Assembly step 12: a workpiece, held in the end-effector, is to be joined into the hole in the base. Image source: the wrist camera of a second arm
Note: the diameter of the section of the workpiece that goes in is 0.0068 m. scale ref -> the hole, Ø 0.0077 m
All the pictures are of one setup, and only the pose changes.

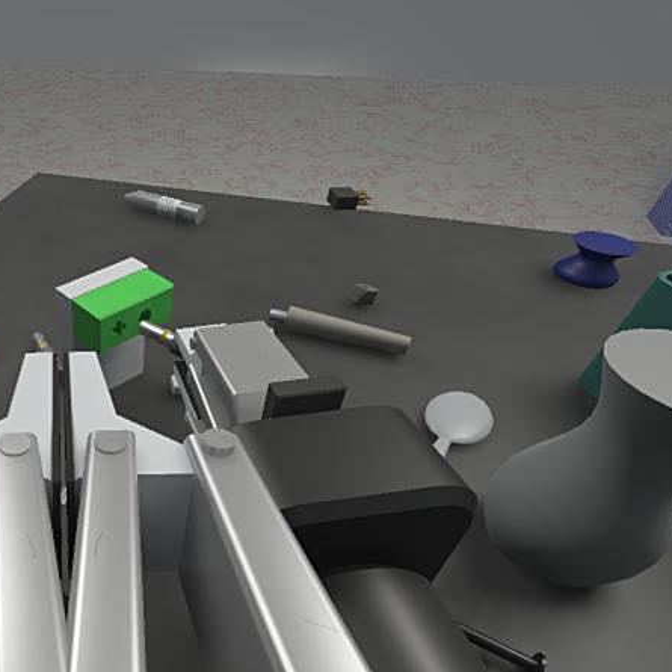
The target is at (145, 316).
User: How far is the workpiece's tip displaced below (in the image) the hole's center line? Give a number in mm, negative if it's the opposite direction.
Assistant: 4.5
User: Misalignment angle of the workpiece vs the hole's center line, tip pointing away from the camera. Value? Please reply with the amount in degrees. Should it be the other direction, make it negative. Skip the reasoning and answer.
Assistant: -7
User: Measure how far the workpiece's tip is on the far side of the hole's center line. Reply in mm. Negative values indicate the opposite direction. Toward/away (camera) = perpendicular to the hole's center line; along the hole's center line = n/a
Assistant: -9.5
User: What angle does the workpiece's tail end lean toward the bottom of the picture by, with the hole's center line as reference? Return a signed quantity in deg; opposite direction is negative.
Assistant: -8
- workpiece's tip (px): (142, 327)

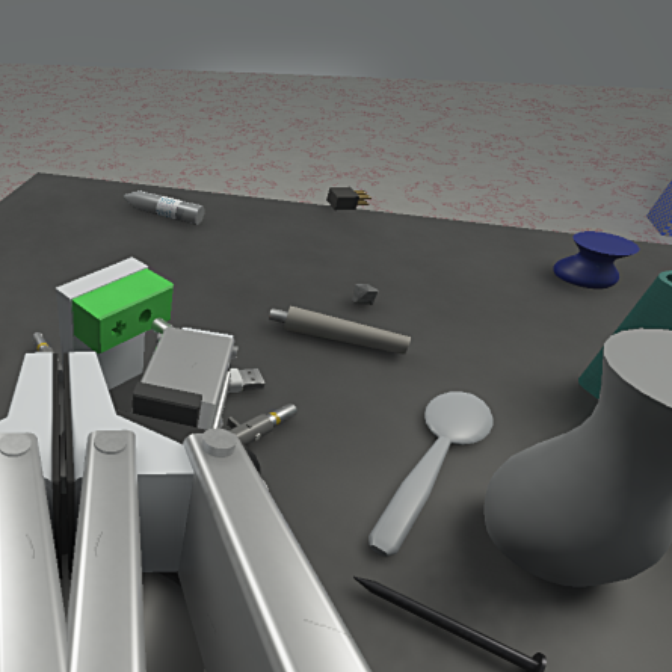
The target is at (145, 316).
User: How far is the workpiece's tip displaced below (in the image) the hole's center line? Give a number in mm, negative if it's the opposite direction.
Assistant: 0.0
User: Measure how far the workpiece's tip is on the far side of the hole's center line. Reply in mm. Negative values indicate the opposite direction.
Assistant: 0.0
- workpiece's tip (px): (156, 324)

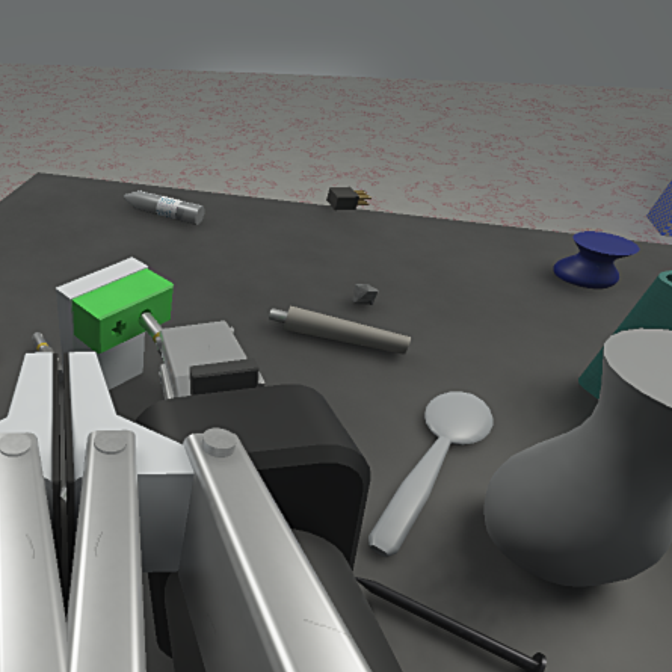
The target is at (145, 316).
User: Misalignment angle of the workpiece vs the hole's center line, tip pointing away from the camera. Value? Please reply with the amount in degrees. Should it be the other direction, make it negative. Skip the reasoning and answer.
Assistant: -12
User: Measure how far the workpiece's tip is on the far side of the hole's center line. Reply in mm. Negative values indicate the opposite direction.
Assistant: -2.0
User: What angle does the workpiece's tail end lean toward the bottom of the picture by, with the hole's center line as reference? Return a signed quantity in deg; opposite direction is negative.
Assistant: 15
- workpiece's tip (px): (143, 317)

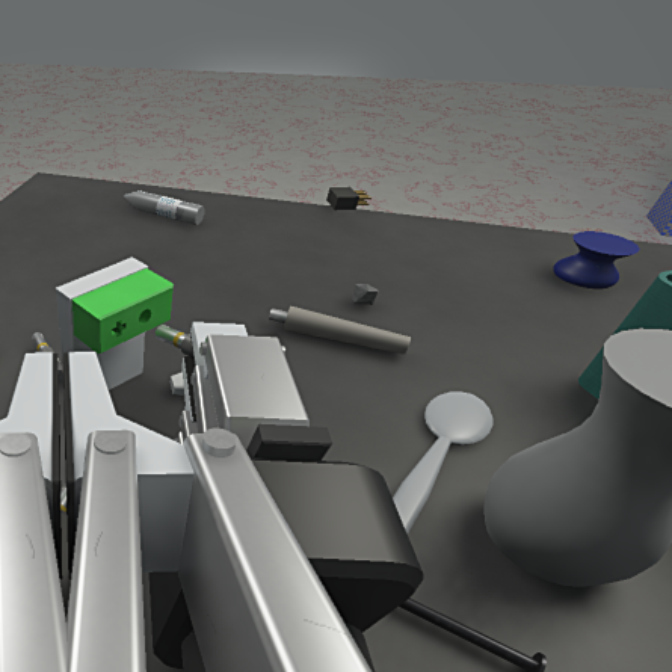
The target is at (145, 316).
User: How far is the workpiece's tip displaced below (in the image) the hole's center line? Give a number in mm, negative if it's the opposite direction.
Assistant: 1.9
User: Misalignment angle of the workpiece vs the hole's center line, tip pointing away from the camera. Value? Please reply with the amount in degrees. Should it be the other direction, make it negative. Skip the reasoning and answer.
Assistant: 7
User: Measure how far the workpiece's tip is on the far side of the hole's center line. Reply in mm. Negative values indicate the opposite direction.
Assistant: 1.9
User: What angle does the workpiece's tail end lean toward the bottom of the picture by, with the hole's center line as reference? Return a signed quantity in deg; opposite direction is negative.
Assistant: -8
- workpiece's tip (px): (160, 331)

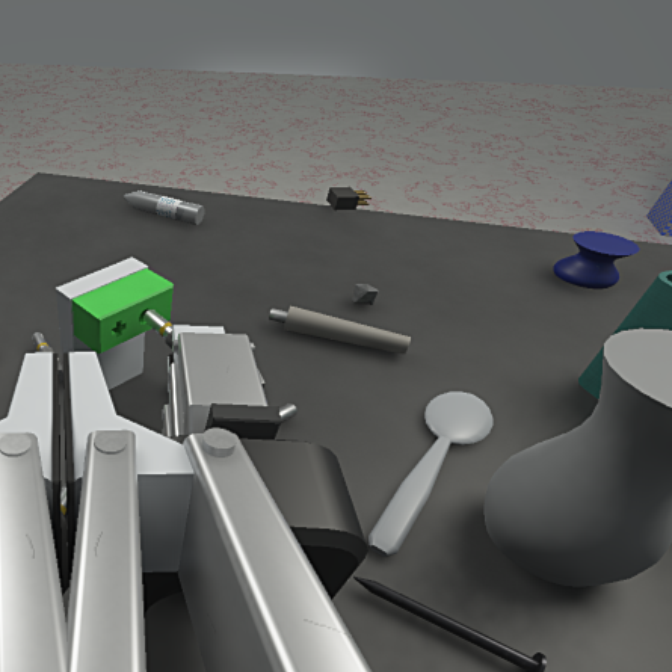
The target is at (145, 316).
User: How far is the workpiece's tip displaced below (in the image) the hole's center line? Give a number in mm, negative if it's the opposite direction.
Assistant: -1.2
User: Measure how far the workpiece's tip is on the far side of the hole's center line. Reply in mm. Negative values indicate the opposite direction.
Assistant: -1.4
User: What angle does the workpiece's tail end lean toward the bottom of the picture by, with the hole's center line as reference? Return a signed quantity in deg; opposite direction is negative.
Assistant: 5
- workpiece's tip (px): (148, 315)
